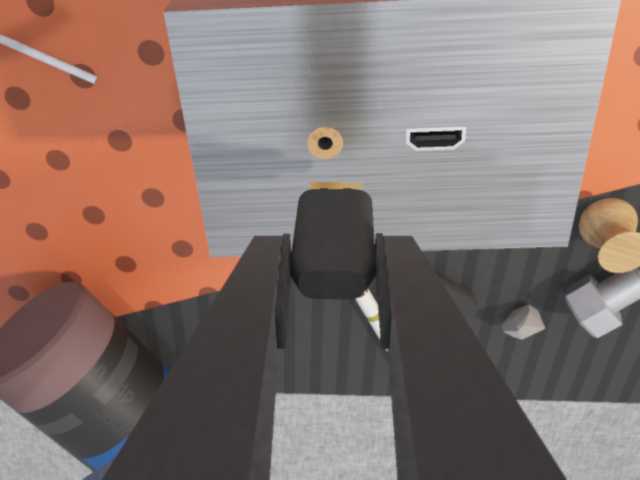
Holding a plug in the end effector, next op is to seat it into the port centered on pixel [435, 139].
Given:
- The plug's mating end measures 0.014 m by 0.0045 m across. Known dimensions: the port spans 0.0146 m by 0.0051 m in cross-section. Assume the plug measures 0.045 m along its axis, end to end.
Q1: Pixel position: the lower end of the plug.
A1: (335, 189)

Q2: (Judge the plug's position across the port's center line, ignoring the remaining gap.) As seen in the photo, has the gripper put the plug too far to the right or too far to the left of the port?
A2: It has put it too far to the left.

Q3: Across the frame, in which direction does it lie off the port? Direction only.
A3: left

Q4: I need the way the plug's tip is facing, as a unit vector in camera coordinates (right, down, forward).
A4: [0.04, -0.53, 0.84]

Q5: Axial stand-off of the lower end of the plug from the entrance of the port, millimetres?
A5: 12.4 mm

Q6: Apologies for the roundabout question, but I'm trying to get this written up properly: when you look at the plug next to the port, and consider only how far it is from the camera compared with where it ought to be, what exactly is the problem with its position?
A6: It's too far from the camera

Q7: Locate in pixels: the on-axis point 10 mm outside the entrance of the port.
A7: (440, 156)

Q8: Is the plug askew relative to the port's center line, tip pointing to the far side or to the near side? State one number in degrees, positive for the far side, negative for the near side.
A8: 4

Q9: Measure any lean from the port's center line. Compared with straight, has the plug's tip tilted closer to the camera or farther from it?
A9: Farther from the camera.

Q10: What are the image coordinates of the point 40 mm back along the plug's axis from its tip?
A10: (332, 273)

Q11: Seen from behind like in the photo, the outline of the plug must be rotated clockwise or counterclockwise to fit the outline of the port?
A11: counterclockwise

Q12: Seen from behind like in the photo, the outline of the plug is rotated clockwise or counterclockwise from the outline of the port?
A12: clockwise

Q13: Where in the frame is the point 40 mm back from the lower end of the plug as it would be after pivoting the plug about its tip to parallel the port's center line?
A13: (336, 283)

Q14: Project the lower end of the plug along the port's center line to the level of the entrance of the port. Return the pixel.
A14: (335, 166)

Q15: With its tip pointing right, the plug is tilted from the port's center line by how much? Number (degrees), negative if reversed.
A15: 1

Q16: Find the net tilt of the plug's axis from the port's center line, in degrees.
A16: 5°
